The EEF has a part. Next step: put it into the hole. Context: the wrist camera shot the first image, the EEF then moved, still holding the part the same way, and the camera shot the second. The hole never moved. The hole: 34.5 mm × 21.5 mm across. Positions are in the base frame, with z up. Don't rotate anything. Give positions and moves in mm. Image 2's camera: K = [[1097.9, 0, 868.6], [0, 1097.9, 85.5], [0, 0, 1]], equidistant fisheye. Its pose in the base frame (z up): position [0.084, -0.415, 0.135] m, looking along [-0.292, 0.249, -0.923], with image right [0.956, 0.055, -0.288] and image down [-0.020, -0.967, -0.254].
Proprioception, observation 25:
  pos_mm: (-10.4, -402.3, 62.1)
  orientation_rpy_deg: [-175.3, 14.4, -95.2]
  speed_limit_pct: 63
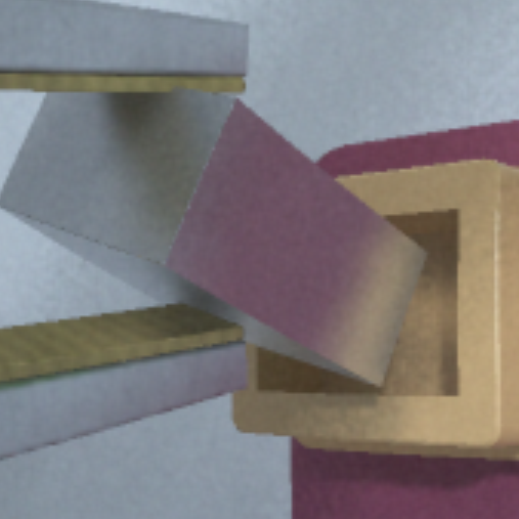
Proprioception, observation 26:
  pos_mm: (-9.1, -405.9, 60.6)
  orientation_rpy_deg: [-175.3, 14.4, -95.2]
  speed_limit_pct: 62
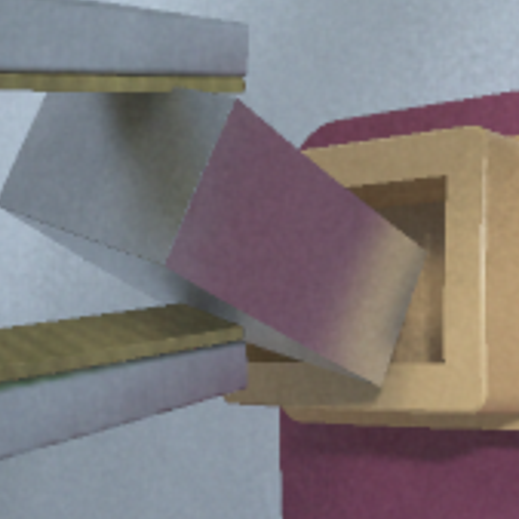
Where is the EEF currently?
(-9.1, -405.9, 60.6)

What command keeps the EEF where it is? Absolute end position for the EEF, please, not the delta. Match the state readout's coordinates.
(-9.1, -405.9, 60.6)
